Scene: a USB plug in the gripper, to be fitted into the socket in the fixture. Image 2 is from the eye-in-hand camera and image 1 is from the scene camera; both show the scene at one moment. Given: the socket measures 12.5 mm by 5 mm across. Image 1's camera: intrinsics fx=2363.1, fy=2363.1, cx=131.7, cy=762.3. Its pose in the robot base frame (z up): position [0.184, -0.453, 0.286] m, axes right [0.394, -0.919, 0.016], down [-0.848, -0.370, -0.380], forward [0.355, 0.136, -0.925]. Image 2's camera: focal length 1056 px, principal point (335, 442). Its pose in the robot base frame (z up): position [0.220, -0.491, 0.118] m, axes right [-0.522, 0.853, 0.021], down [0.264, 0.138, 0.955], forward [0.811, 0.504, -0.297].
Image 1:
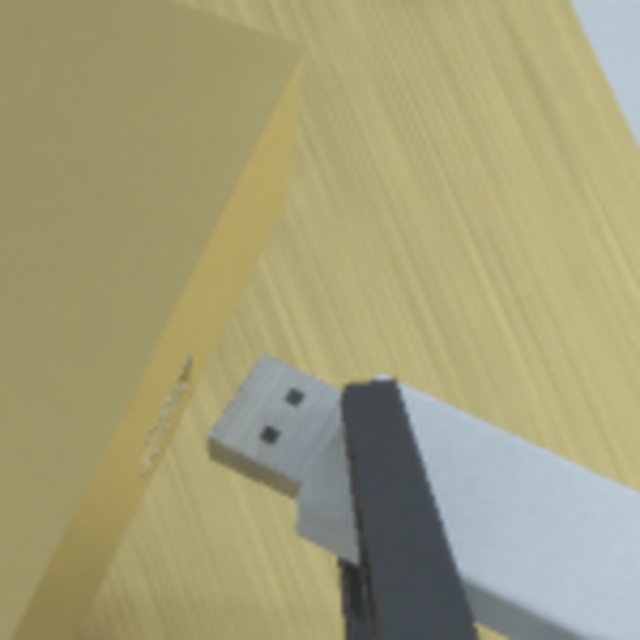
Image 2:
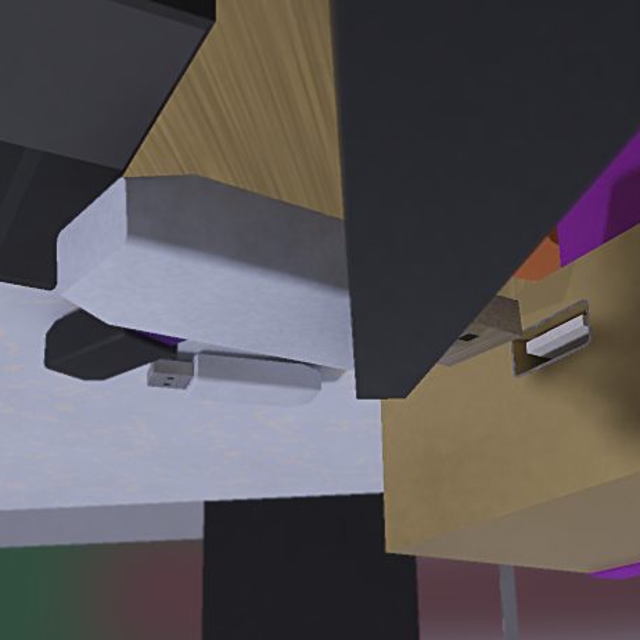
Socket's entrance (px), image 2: (549, 340)
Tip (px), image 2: (483, 334)
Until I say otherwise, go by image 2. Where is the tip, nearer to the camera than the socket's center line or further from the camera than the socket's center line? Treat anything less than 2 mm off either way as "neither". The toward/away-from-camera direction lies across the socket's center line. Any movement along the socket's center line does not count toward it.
Further
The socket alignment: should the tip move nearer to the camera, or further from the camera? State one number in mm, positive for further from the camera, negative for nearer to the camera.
-4.8
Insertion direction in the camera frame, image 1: [-0.92, -0.37, 0.14]
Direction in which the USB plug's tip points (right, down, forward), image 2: [0.77, 0.10, 0.62]
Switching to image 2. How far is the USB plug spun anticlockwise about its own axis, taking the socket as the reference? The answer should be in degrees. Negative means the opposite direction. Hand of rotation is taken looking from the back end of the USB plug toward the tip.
0
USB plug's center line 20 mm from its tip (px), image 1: (402, 485)
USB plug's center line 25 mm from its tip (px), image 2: (318, 294)
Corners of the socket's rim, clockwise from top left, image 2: (512, 338), (585, 300), (589, 341), (515, 376)
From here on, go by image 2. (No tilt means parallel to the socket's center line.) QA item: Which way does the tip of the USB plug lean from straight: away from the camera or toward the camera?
The tip leans 8° away from the camera.
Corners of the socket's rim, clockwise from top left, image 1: (190, 355), (188, 381), (142, 475), (143, 451)
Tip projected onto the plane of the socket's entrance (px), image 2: (521, 344)
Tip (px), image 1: (234, 405)
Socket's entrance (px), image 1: (166, 415)
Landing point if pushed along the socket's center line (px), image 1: (183, 386)
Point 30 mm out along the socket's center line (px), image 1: (433, 517)
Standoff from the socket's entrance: 5.9 mm
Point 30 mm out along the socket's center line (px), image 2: (331, 286)
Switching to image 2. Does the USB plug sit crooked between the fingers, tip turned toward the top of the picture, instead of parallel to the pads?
Yes
